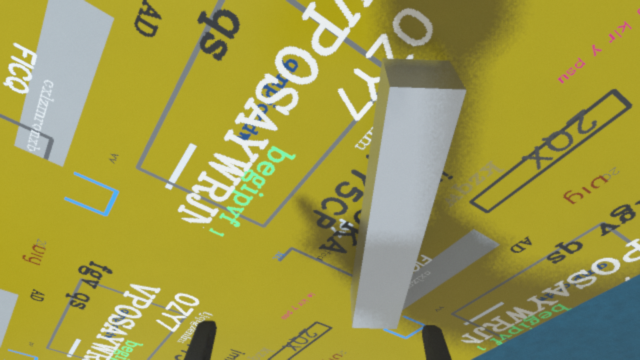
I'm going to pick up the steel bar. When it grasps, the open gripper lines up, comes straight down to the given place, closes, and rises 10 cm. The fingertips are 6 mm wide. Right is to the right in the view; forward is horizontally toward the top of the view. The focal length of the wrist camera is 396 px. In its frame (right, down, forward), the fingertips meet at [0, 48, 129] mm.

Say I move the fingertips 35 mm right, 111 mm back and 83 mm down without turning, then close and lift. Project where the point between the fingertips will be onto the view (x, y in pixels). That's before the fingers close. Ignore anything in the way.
[374, 302]

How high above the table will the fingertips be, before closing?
19 mm

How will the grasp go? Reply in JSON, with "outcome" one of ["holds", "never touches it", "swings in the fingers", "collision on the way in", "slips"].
{"outcome": "swings in the fingers"}
